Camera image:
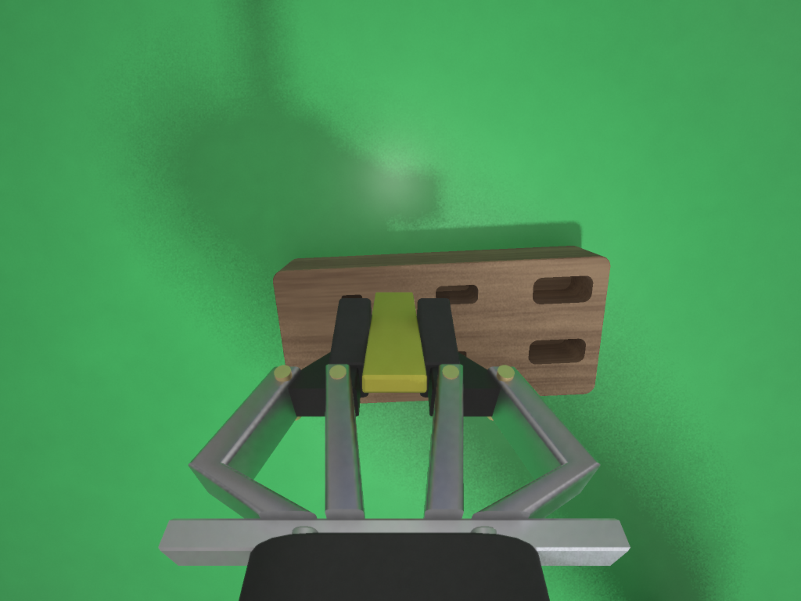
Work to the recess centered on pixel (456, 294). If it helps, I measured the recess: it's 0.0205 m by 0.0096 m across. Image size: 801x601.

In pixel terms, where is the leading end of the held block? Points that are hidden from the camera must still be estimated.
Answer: (394, 297)
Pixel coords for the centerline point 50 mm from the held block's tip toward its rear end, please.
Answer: (394, 346)
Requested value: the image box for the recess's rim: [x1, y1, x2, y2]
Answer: [435, 284, 478, 304]
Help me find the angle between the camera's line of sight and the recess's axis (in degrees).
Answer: 19 deg
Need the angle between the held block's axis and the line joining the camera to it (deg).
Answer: 17 deg
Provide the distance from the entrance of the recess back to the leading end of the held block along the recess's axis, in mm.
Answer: 22 mm
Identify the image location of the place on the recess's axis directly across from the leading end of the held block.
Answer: (465, 310)
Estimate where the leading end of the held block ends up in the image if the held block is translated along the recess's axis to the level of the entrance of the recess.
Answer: (394, 283)
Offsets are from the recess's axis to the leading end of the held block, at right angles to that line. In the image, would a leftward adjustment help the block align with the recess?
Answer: No
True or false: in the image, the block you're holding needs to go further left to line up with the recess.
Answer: False
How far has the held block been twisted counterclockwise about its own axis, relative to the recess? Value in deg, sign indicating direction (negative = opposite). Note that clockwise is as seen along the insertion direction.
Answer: -3
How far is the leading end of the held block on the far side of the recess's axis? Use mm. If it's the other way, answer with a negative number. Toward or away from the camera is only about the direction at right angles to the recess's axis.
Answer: -14
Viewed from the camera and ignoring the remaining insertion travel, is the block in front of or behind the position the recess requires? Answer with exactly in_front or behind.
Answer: in_front
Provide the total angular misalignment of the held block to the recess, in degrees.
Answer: 0 deg
